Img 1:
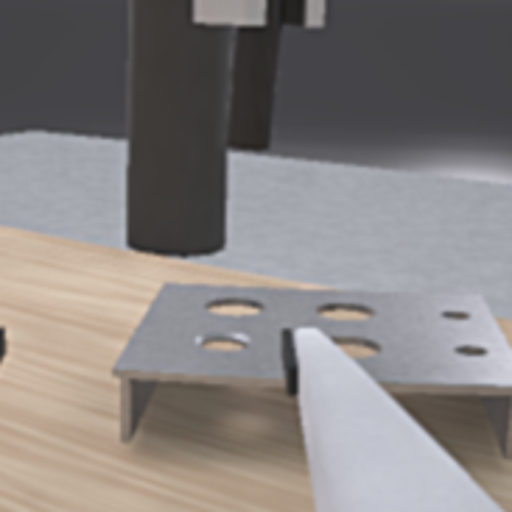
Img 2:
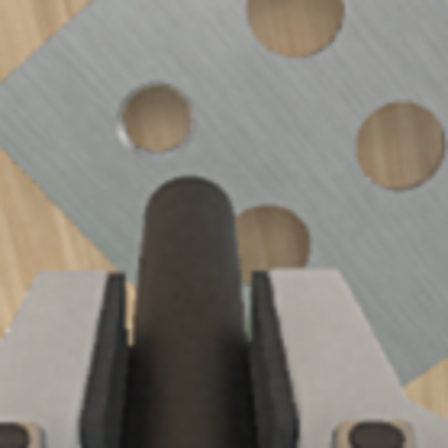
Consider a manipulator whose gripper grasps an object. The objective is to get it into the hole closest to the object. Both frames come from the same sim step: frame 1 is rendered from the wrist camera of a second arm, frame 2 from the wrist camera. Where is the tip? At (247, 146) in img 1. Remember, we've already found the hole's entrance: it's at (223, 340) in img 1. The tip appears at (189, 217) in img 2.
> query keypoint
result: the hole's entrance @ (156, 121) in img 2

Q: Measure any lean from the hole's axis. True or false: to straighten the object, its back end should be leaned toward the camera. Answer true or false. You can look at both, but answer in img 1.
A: false

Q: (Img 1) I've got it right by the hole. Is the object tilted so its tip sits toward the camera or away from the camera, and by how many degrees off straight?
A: Tip away from the camera, 4°

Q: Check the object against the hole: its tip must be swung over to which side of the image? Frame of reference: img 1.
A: Right

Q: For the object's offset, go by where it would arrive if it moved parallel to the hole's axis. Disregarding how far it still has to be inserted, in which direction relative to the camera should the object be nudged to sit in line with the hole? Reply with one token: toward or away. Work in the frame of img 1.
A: toward

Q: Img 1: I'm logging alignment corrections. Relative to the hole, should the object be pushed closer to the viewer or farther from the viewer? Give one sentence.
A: It should be pushed closer to the viewer.
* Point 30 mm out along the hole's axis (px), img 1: (225, 255)
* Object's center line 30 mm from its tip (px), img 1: (256, 56)
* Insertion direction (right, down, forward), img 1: [-0.02, 0.98, 0.18]
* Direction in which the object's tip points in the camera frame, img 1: [-0.09, 0.96, 0.25]
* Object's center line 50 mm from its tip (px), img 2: (189, 397)
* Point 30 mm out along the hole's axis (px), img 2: (151, 153)
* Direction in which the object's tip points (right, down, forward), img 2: [0.01, -0.56, 0.83]
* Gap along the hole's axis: 66 mm
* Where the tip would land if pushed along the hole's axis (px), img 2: (188, 128)
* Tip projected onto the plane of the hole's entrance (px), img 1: (242, 337)
